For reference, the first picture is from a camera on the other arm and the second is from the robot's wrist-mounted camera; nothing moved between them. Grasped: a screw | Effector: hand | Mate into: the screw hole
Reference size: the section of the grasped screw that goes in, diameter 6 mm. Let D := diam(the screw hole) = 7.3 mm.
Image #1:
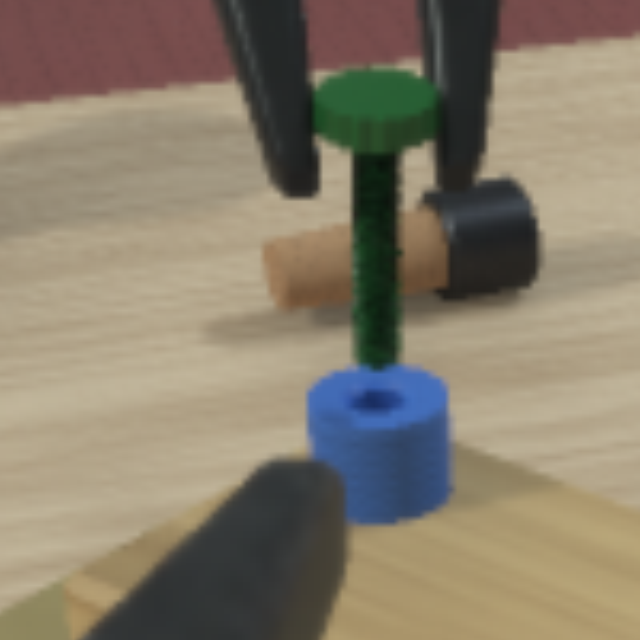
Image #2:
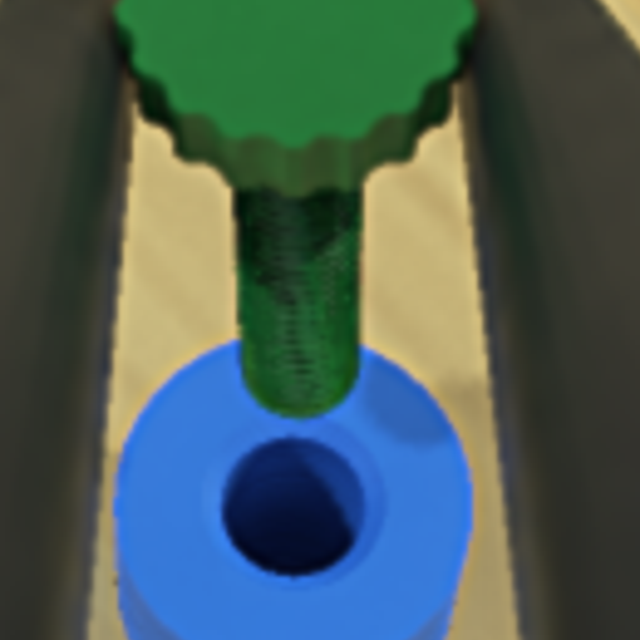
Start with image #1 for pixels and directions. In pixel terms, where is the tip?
(377, 358)

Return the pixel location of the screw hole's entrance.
(377, 396)

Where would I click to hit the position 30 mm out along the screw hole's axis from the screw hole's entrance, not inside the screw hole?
(364, 173)

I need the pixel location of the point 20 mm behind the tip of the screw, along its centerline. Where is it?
(376, 213)

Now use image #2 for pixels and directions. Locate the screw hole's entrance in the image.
(293, 500)

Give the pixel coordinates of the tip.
(299, 366)

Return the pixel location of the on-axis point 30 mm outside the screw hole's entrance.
(315, 280)

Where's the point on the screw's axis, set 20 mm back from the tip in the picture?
(297, 171)

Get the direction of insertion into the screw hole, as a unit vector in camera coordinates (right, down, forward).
[-0.02, 0.44, 0.90]

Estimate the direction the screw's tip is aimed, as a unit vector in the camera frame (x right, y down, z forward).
[0.02, 0.52, 0.85]

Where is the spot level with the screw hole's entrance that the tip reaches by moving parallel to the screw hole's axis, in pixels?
(295, 416)

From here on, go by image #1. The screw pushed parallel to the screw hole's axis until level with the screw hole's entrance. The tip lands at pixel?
(380, 411)

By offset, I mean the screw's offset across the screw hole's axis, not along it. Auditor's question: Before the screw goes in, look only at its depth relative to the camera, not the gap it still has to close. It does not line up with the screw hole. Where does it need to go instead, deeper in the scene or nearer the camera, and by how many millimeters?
Deeper in the scene, 4.3 mm

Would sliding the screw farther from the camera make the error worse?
No

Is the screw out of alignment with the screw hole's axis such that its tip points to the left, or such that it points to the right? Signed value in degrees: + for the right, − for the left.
-2

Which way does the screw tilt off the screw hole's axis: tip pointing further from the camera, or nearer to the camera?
Further

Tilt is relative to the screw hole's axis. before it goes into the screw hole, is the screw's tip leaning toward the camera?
no

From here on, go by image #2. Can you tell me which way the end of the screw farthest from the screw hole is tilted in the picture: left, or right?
Left

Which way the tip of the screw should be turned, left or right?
It should be turned to the left.
